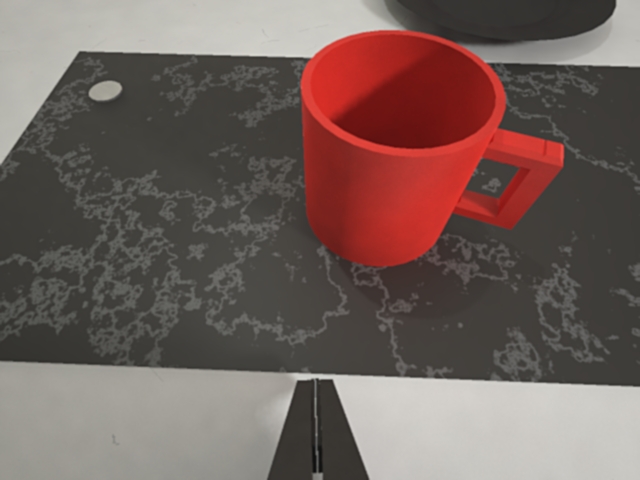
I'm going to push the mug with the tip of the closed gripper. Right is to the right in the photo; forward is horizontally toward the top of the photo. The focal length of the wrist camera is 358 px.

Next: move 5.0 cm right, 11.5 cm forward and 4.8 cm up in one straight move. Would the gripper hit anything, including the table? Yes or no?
Yes

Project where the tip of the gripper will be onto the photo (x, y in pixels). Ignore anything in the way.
[429, 94]

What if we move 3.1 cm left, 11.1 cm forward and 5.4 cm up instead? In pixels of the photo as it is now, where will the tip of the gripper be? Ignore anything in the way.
[242, 86]

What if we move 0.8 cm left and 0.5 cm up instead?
[293, 388]
